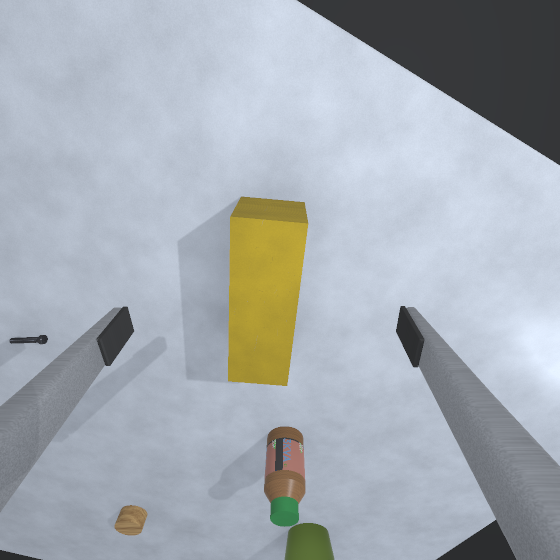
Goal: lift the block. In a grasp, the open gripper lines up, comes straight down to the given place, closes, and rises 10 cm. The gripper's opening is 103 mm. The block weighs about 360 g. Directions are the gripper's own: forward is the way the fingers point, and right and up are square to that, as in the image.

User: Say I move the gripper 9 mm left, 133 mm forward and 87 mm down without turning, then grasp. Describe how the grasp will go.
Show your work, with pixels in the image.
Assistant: Open fingertips: (208, 314) and (326, 314)
Their height above the table: 23 mm
Way in: clear.
The fingers overlap it by 32 mm from their tips.
Width at the pads: 51 mm
Once gripped, the pads press on it about 5° from head-on.
Weight: about 360 g
Center of mass: (265, 294), 23 mm horizontally from the middle of where it's gripped
The pads can hold that.
Answer: It's held firmly, and lifts cleanly.
